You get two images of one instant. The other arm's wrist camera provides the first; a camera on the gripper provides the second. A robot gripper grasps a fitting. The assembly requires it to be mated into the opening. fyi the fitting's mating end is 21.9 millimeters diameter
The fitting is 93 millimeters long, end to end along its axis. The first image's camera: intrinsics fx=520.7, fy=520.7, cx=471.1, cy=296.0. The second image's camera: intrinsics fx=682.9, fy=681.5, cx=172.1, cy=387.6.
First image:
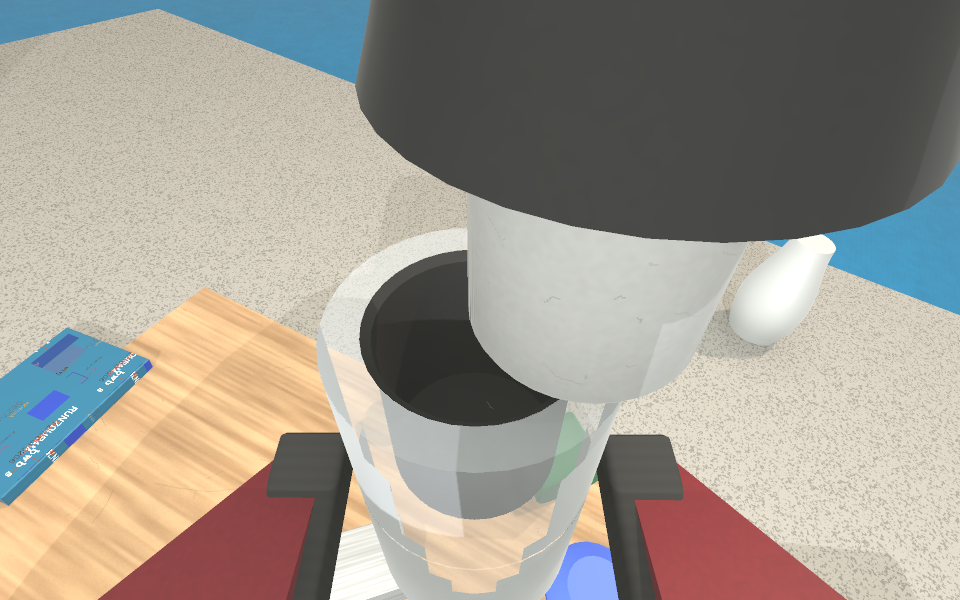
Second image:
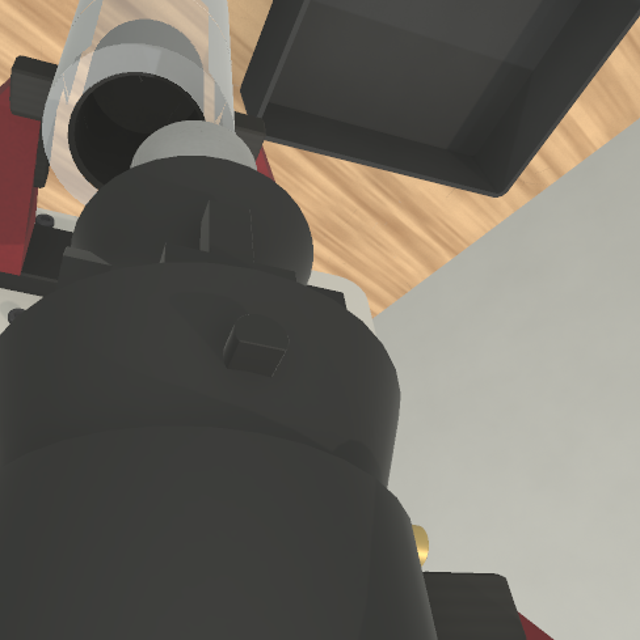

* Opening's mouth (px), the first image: (475, 324)
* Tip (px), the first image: (579, 313)
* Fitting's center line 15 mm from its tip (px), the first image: (607, 183)
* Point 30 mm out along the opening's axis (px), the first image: (476, 19)
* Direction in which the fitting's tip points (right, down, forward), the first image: [0.00, 0.70, 0.72]
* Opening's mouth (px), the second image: (138, 143)
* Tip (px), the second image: (193, 177)
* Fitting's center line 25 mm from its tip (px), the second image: (191, 269)
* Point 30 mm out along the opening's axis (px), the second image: (124, 250)
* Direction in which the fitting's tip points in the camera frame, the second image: [0.03, -0.75, 0.66]
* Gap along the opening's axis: 3.8 mm
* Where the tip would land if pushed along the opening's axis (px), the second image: (193, 166)
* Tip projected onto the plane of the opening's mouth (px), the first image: (574, 337)
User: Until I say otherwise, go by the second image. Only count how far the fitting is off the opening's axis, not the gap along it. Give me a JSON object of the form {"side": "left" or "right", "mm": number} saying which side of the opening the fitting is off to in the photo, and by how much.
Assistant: {"side": "right", "mm": 9.8}
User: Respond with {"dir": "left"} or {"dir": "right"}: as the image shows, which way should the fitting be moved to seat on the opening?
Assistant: {"dir": "left"}
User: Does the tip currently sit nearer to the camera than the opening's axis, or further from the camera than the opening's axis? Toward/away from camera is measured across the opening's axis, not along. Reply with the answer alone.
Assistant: Further
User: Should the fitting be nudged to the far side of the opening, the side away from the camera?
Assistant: No
